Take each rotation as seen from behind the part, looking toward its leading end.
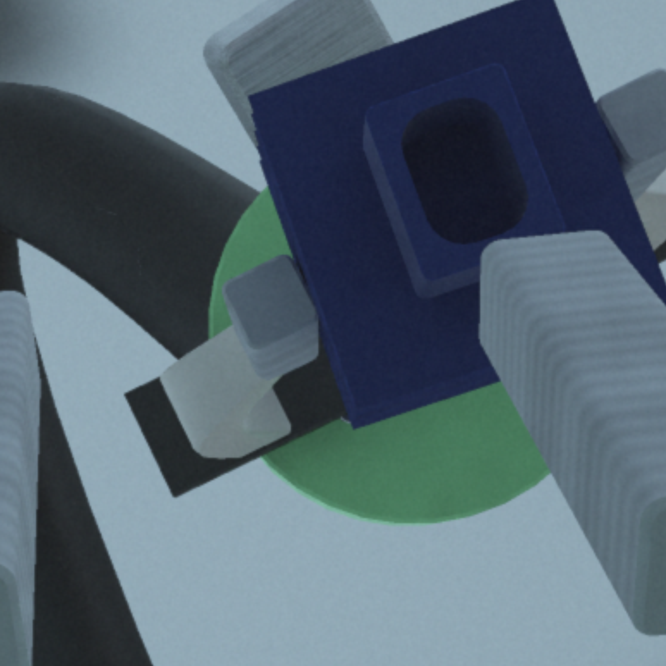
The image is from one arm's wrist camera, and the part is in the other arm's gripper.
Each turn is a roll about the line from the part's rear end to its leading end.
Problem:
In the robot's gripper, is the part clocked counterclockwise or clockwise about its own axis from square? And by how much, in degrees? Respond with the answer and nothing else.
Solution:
8 degrees counterclockwise
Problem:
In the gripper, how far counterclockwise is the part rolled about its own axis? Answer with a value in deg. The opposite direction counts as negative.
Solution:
8
